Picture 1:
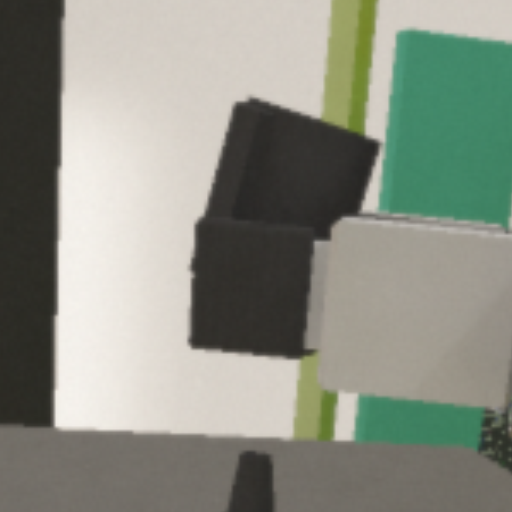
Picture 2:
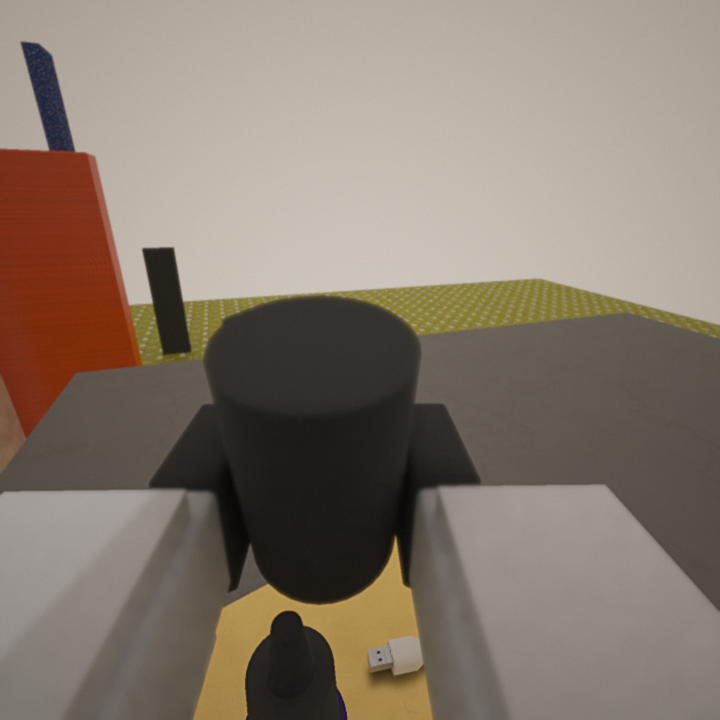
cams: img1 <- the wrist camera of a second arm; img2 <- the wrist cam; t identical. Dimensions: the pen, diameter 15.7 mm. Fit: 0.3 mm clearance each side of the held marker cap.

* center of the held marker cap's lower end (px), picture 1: (252, 333)
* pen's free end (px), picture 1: (255, 455)
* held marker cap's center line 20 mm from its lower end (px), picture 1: (292, 197)
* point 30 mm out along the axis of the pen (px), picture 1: (272, 243)
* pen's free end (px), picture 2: (286, 625)
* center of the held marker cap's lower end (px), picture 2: (324, 528)
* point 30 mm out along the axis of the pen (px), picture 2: (271, 462)
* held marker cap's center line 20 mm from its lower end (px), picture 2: (319, 425)
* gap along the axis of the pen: 16.8 mm
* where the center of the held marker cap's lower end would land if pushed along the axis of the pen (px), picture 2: (326, 608)
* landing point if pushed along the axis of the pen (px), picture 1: (244, 445)
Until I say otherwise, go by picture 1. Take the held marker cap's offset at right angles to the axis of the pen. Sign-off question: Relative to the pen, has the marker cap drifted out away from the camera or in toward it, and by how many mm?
Out away from the camera, 6.1 mm
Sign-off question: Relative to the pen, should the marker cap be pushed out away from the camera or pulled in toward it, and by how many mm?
In toward the camera, 6.1 mm
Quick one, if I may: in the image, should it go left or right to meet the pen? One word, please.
right
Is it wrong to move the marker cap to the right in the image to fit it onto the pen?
No
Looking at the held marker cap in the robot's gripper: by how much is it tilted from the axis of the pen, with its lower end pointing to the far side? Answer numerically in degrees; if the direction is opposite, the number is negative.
1
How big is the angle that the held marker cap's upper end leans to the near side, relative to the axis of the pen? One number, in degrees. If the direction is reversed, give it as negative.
1
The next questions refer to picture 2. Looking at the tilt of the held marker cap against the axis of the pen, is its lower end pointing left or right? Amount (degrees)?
right, 2°
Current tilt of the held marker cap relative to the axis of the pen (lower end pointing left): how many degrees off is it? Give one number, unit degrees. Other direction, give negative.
-2
